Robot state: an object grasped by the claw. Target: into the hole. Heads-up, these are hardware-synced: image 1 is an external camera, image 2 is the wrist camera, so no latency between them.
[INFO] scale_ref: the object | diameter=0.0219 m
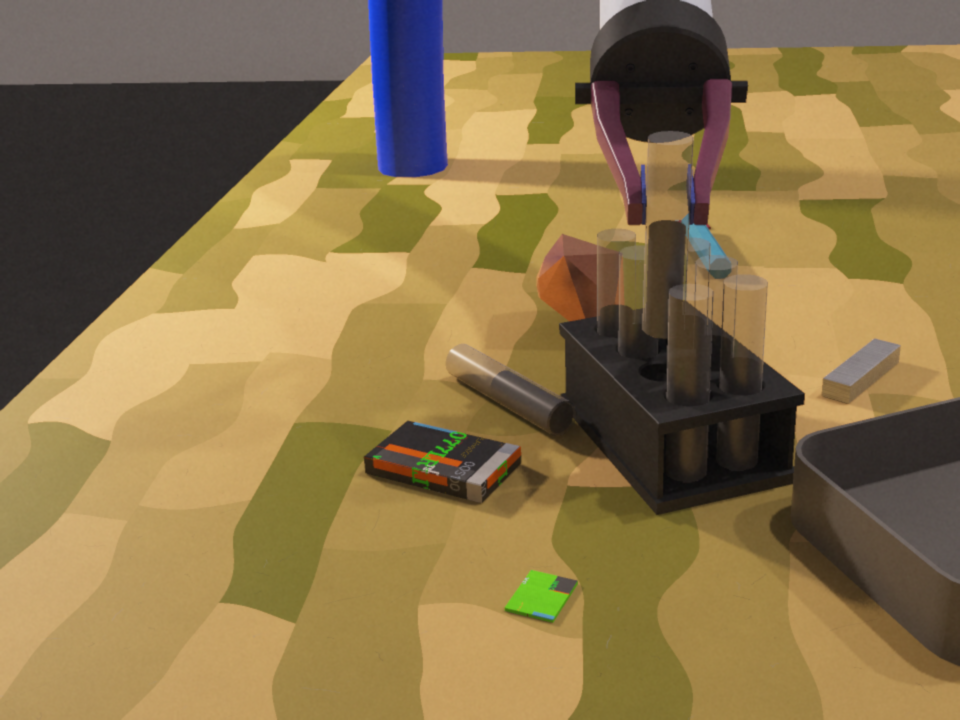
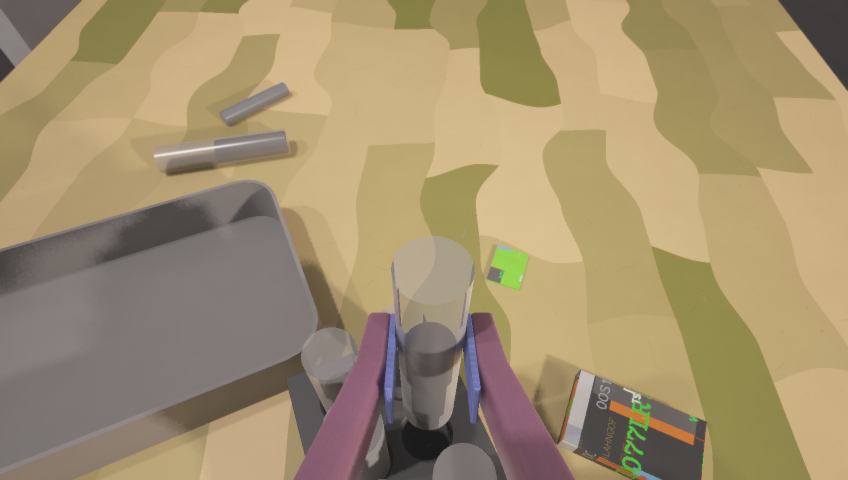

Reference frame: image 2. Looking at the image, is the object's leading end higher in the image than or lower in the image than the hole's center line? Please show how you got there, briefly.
Leading end at x=428, y=405, hole at x=426, y=433
Gap along the axis ≈ 26.4 mm
Pushed straight in, it lands at x=426, y=421
Its miss has a component of 11.8 px toward the top of the picture
Scale that way ≈ 2.18 px/mm
Offset = 11.8 / 2.18 = 5.4 mm
Final answer: Higher
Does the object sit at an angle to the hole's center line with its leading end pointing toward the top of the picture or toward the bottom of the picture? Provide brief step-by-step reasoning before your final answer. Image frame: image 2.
Leading end at x=428, y=405
50 mm back along its center line: x=429, y=356
If it were straight, that would be at x=432, y=361
The difference has a component of 5.1 px toward the top of the picture
At about 2.72 px/mm, that's 5.1 / 2.72 = 1.9 mm
Its top leans asin(1.9 / 50) = 2° that way, so its leading end points toward the bottom of the picture
Final answer: Down
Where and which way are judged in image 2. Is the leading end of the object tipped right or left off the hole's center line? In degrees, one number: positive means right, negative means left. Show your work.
Leading end at x=428, y=405
50 mm back along its center line: x=429, y=356
If it were straight, that would be at x=432, y=361
The difference has a component of 2.1 px left
At about 2.84 px/mm, that's 2.1 / 2.84 = 0.7 mm
Its top leans asin(0.7 / 50) = 1° that way, so its leading end points right
Final answer: 1
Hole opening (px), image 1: x=662, y=370
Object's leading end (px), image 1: x=663, y=330
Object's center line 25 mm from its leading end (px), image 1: x=664, y=286
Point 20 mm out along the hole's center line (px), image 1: x=662, y=337
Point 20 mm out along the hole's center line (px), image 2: x=427, y=421
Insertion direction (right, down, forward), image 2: [-0.02, 0.59, 0.81]
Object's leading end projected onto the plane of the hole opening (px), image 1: x=662, y=375
